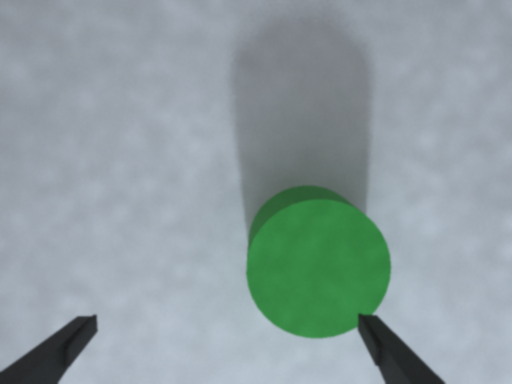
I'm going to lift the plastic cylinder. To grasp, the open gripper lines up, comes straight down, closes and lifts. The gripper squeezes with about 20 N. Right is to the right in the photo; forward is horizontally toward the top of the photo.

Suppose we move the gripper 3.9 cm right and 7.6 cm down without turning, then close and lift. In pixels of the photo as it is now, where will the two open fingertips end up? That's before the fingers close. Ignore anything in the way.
(229, 254) and (398, 254)

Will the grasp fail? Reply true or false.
false

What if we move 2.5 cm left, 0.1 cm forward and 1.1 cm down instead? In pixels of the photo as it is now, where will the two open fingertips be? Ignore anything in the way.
(40, 306) and (282, 305)

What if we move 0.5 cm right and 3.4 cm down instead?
(141, 285) and (350, 284)

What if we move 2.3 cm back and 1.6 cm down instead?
(116, 360) and (345, 359)

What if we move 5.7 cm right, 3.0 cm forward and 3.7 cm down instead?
(266, 212) and (477, 211)

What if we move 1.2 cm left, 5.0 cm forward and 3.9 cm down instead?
(96, 163) and (308, 162)

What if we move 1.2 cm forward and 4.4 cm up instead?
(19, 362) and (407, 361)

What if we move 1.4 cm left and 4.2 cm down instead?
(101, 278) and (301, 277)
